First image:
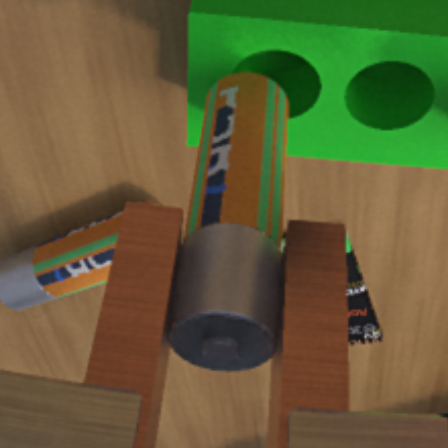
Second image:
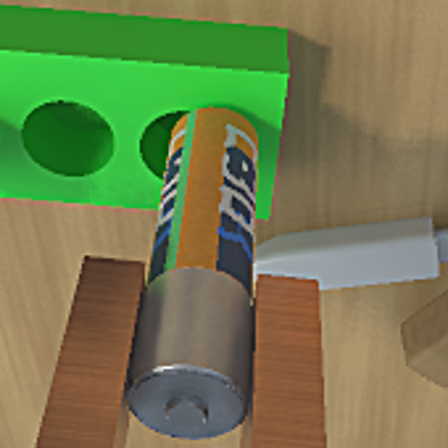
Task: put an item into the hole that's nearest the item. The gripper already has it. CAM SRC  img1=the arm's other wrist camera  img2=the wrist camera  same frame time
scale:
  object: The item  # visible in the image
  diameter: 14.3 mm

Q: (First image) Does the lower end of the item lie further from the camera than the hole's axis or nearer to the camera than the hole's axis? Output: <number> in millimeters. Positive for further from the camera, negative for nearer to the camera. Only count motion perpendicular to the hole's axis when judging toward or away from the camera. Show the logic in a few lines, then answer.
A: The first image: tip at (247, 103), hole at (275, 86)
The second image: tip at (214, 140), hole at (186, 149)
Let g be the gap along the axis, d the offset away from the first image's camera, and s the offset to the right in the first image
s ≈ -4.6 mm
In the first image it looks 3.5 mm out along the axis: 0.64 g + 0.77 d + 0.02 s = 3.5
In the second image it looks -2.1 mm out along the axis: 0.6 g - 0.8 d + 0.05 s = -2.1
Solving: g = 1.5 mm, d = 3.4 mm
So: 3.4
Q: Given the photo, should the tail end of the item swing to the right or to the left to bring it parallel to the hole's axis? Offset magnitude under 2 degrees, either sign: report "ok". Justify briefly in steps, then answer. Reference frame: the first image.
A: Tip at (247, 103)
50 mm back along its center line: (222, 345)
If it were straight, that would be at (218, 352)
The difference has a component of 3.4 px to the right
At about 7.66 px/mm, that's 3.4 / 7.66 = 0.4 mm
Its tail end leans asin(0.4 / 50) = 0° that way
So: ok
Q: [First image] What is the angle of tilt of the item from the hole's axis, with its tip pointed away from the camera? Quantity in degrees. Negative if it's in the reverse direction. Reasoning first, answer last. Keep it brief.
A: Tip at (247, 103)
50 mm back along its center line: (222, 345)
If it were straight, that would be at (218, 352)
The difference has a component of 7.4 px nearer to the camera
At about 3.88 px/mm, that's 7.4 / 3.88 = 1.9 mm
Its tail end leans asin(1.9 / 50) = 2° that way, so its tip points further from the camera
So: 2
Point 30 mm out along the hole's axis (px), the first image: (265, 218)
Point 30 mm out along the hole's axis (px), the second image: (169, 279)
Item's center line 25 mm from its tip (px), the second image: (203, 251)
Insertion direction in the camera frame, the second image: [0.06, -0.56, 0.83]
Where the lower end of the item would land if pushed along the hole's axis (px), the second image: (215, 135)
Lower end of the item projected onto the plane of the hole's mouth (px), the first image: (247, 98)
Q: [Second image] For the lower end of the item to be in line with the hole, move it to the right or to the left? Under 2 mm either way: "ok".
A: Left
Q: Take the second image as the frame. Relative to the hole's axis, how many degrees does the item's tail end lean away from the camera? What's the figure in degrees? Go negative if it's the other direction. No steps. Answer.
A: 2
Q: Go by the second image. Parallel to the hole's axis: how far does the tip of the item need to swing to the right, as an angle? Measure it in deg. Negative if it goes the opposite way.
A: 0
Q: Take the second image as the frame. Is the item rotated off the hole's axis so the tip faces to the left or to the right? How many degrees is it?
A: 0 degrees
